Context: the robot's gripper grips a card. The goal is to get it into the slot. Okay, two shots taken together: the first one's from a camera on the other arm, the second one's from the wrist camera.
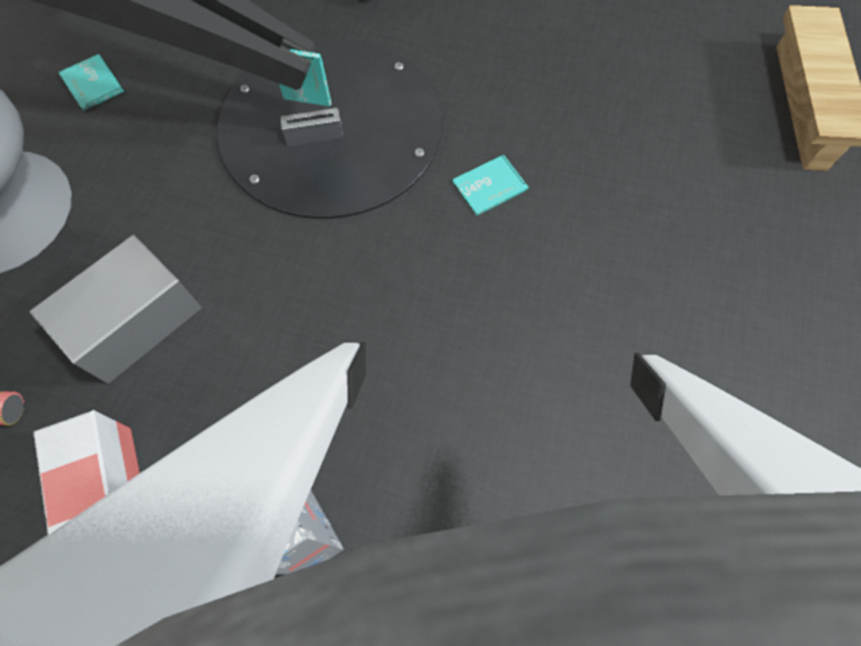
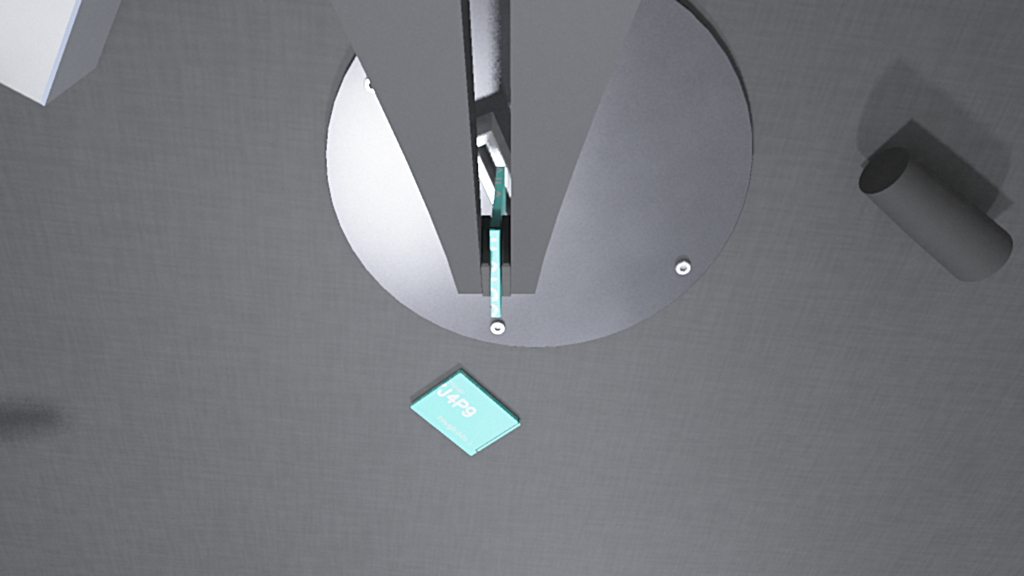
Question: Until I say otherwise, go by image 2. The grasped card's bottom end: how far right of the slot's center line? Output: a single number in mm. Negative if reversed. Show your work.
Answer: Leading end at (501, 207), slot at (498, 185)
Gap along the axis ≈ 11.2 mm
Pushed straight in, it lands at (502, 187)
Its miss has a component of 3.4 px right
Scale that way ≈ 3.66 px/mm
Offset = 3.4 / 3.66 = 0.9 mm
So: 0.9
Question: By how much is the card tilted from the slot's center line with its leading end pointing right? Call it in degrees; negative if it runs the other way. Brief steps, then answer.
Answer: Leading end at (501, 207)
30 mm back along its center line: (495, 270)
If it were straight, that would be at (500, 269)
The difference has a component of 4.5 px left
At about 4.35 px/mm, that's 4.5 / 4.35 = 1.0 mm
Its rear end leans asin(1.0 / 30) = 2° that way, so its leading end points right
So: 2
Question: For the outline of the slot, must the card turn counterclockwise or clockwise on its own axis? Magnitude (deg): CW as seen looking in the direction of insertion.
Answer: Counterclockwise, 22 degrees
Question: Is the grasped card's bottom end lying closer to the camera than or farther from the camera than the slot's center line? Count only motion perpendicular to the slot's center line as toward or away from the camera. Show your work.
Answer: Image 2: leading end at (501, 207), slot at (498, 185)
Image 1: leading end at (307, 101), slot at (309, 117)
Let g be the gap along the axis, d the offset away from image 2's camera, and s the offset to the right in image 2
s ≈ 0.9 mm
In image 2 it looks 5.7 mm out along the axis: 0.45 g + 0.89 d = 5.7
In image 1 it looks 7.9 mm out along the axis: 0.68 g - 0.35 d + 0.64 s = 7.9
Solving: g = 11.2 mm, d = 0.8 mm
So: Farther
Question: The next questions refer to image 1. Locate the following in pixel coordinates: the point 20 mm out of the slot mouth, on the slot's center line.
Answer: (301, 89)
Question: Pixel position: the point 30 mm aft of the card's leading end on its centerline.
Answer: (294, 55)
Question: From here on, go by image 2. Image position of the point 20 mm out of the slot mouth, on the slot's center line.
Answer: (497, 221)
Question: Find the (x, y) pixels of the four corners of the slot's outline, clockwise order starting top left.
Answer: (476, 147), (485, 144), (520, 220), (510, 223)
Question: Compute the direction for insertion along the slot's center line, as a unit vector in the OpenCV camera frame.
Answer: [0.00, -0.56, 0.83]
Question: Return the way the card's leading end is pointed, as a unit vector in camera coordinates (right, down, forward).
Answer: [0.04, -0.57, 0.82]
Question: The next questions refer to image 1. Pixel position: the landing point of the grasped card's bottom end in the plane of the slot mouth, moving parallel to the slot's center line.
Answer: (311, 116)
